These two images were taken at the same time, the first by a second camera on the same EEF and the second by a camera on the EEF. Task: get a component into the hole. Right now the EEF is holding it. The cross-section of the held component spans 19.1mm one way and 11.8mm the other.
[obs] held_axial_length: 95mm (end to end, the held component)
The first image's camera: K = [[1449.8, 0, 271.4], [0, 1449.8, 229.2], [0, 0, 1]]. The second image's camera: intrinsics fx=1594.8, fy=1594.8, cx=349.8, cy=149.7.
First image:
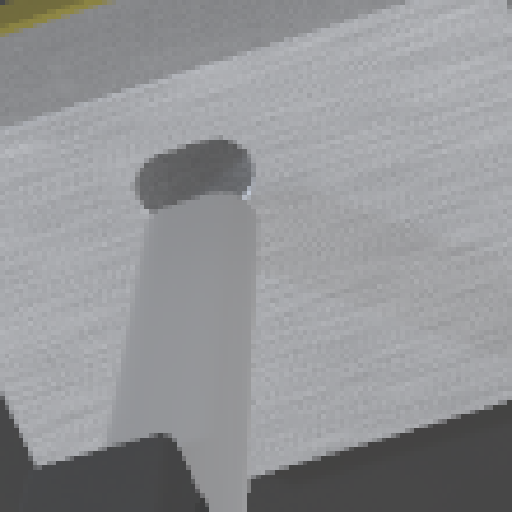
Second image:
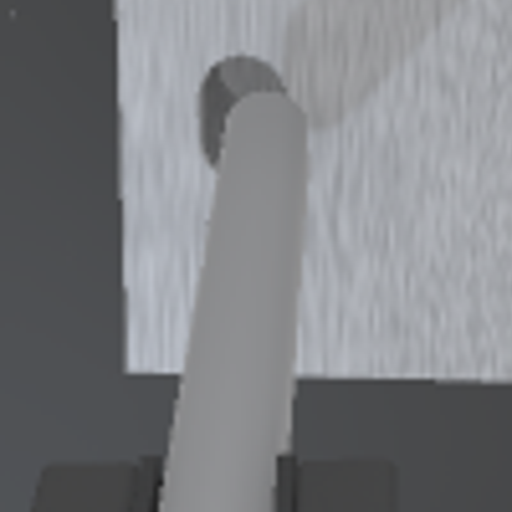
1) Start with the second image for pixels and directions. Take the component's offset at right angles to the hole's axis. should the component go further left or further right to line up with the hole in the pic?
further left
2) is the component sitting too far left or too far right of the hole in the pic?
too far right
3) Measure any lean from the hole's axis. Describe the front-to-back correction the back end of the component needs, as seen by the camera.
Leaning toward the camera
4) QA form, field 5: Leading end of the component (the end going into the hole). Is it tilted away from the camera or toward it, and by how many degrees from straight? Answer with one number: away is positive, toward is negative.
-7°
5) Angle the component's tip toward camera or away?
away
